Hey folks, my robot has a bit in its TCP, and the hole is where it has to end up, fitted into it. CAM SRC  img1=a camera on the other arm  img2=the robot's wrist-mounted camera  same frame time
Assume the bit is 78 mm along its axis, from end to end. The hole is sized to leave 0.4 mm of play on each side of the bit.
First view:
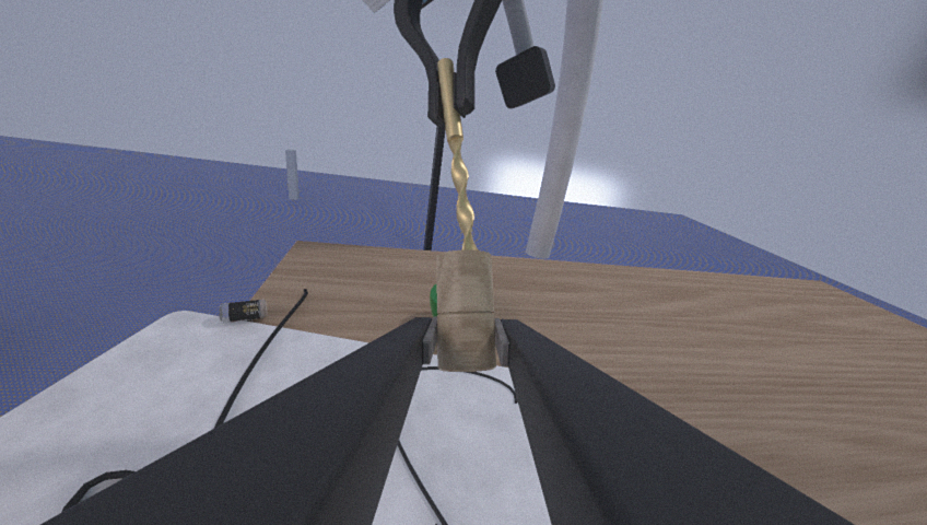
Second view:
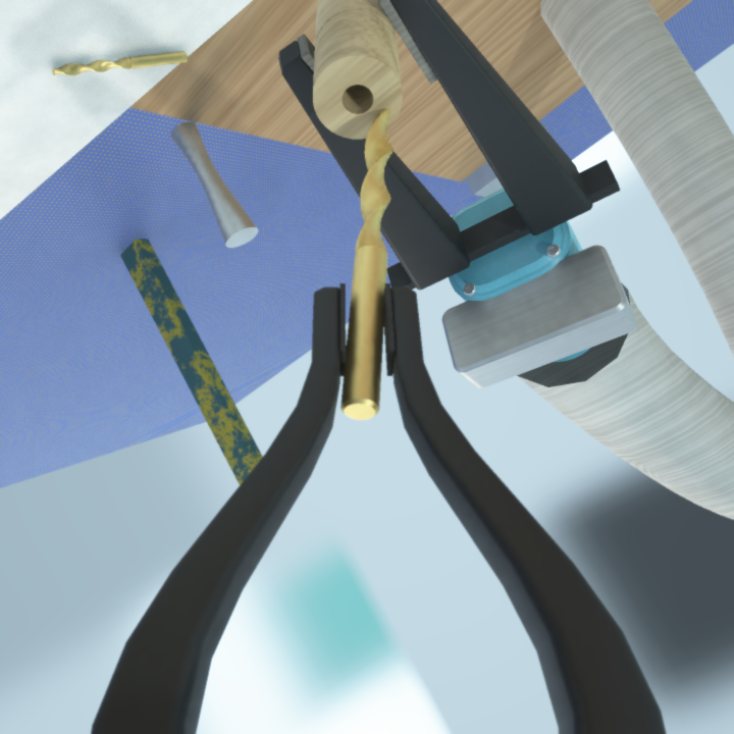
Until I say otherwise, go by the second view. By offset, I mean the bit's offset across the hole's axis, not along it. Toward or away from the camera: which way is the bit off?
Away from the camera

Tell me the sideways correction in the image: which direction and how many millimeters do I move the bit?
Left, 5.1 mm

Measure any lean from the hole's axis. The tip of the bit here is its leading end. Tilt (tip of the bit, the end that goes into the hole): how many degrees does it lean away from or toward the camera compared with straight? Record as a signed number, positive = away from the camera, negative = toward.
-3°

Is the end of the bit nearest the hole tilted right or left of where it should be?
right

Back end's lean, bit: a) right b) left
b

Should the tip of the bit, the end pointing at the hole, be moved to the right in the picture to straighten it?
No
